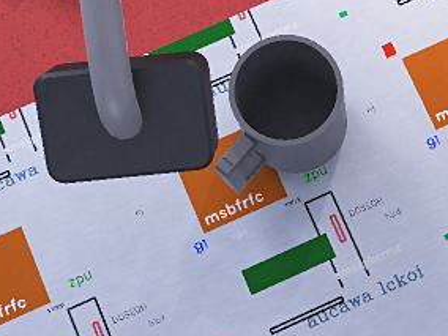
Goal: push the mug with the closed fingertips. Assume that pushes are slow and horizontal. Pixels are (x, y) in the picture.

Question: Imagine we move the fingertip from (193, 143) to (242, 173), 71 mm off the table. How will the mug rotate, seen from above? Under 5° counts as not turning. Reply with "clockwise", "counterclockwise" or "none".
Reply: counterclockwise
